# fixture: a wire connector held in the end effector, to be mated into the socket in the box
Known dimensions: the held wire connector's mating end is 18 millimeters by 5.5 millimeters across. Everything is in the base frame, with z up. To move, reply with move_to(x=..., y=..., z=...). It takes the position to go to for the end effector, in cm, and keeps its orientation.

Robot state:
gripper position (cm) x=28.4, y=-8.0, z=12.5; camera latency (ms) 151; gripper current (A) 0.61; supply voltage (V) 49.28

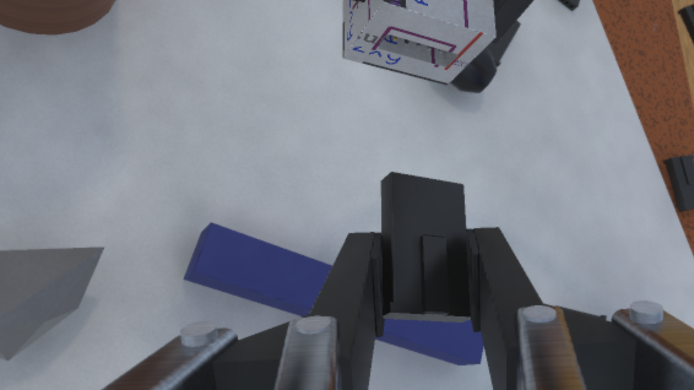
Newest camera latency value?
151 ms

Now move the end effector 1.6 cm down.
move_to(x=28.4, y=-8.0, z=10.9)
